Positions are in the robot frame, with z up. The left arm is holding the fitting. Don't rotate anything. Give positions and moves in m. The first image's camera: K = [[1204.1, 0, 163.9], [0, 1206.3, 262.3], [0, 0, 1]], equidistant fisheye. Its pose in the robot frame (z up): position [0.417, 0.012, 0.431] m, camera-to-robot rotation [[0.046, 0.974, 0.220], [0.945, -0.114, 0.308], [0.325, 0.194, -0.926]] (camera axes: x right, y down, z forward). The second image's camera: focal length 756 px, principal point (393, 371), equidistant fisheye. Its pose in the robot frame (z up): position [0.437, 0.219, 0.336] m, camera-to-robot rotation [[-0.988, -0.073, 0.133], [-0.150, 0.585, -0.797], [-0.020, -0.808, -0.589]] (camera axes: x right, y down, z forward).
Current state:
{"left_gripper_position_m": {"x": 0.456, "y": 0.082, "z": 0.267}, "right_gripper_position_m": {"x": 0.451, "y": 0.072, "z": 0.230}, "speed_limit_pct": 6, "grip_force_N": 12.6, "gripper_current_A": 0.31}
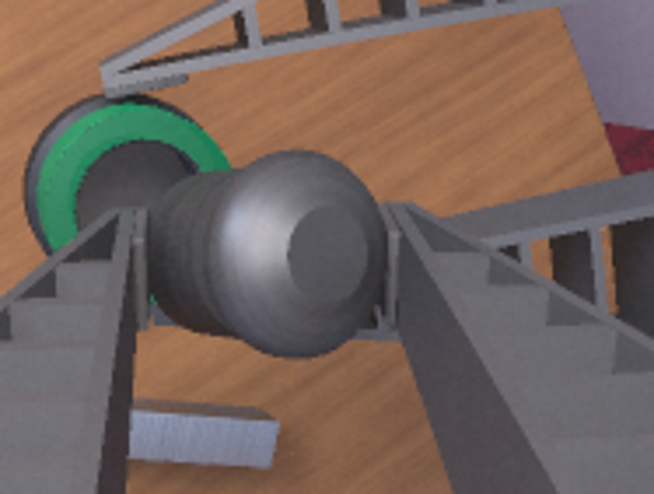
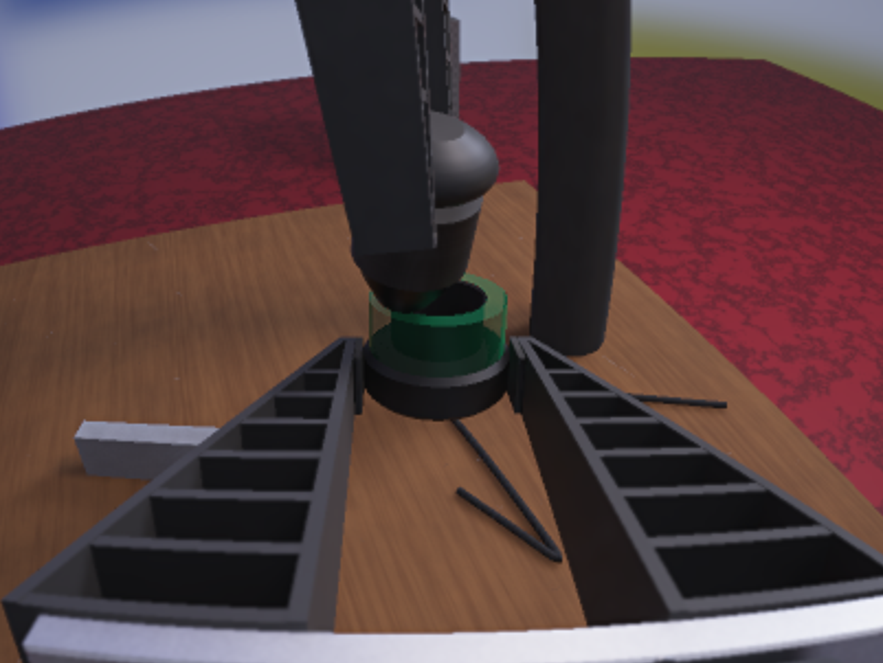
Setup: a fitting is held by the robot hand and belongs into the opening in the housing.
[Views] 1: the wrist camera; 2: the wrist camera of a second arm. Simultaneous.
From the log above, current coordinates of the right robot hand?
{"x": 0.451, "y": 0.072, "z": 0.230}
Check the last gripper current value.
0.31 A
